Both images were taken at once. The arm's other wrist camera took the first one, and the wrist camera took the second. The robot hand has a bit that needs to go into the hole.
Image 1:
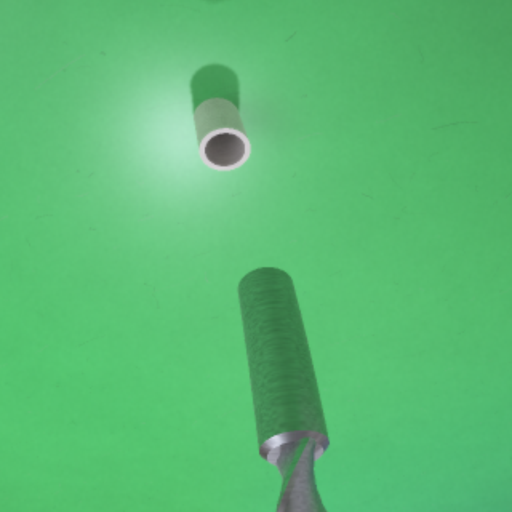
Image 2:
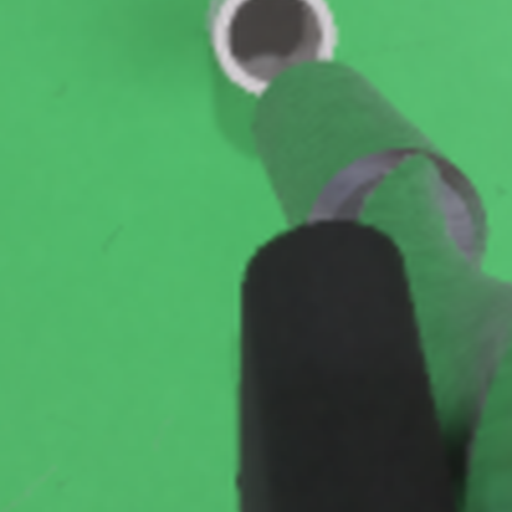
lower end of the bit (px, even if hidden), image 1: x=264, y=284
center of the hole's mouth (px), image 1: x=225, y=149
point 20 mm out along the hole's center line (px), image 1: x=233, y=185
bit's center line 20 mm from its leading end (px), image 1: x=280, y=362
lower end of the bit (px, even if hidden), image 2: x=317, y=123
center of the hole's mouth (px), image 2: x=274, y=36
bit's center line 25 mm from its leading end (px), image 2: x=365, y=194
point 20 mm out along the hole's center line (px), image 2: x=289, y=53
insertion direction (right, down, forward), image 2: [0.03, 0.00, 1.00]
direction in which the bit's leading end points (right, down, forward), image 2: [0.01, -0.04, 1.00]
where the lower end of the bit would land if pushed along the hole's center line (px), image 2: x=264, y=50
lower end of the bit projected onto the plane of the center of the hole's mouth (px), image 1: x=229, y=145
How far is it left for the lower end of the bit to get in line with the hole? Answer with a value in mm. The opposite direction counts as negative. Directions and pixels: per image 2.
-1.2
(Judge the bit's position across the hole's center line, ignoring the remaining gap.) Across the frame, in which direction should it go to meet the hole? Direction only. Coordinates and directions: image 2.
right
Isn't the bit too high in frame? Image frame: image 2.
No
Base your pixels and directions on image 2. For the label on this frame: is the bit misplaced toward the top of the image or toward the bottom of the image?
Bottom
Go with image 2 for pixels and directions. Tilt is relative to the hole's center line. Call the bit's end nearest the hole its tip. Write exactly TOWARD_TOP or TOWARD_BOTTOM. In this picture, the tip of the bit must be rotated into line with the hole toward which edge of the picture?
TOWARD_BOTTOM
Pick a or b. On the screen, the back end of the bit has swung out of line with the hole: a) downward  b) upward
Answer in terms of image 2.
a
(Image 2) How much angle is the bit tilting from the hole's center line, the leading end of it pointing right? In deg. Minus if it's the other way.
-1
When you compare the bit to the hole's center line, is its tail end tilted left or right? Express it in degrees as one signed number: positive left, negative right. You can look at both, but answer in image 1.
1
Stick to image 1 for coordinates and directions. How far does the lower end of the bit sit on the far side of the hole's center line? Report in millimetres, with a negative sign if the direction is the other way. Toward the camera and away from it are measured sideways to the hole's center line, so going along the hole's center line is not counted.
-1.3
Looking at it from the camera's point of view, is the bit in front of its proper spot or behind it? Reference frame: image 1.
front
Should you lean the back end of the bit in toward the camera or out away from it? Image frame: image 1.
away
